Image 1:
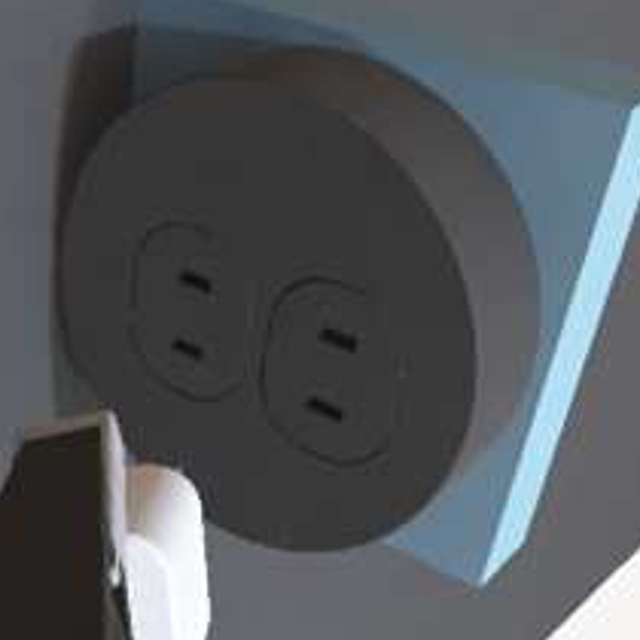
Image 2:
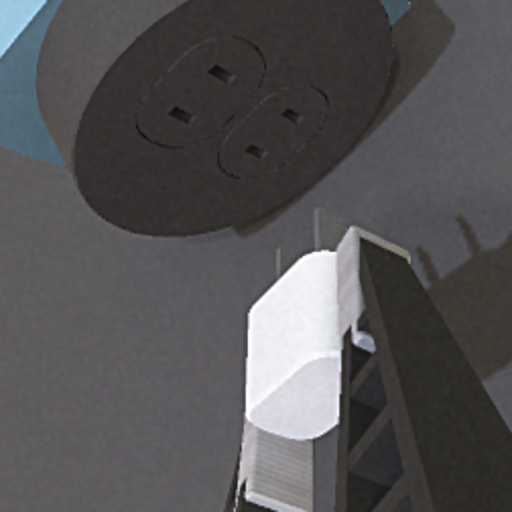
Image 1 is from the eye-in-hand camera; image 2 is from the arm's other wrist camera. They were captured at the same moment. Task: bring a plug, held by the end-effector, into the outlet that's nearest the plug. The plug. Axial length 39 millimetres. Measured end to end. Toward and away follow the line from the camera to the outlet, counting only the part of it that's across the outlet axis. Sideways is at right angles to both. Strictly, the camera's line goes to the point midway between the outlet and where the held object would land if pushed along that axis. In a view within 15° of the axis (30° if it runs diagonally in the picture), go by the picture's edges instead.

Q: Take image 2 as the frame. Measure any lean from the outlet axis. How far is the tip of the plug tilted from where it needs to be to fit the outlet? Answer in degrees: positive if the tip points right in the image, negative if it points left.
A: +22°
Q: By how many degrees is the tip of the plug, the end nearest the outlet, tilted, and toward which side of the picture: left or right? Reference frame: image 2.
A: 22° to the right
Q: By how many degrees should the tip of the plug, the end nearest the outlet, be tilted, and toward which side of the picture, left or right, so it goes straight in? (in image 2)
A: 22° to the left
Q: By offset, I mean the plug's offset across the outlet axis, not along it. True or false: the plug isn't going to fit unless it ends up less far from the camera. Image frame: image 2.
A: False
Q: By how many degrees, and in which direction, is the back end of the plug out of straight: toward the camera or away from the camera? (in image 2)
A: 21°, toward the camera
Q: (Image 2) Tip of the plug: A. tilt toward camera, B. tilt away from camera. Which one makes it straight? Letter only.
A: A
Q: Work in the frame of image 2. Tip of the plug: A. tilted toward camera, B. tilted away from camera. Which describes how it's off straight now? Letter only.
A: B
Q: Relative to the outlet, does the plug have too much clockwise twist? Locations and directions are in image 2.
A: No.
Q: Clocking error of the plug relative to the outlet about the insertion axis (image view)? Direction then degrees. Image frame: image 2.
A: CCW 15 deg
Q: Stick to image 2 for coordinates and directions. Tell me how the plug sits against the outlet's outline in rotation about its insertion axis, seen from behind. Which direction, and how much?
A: Counterclockwise, 15 degrees
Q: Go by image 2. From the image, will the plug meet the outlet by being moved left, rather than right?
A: Yes
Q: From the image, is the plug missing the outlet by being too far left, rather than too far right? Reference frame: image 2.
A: No
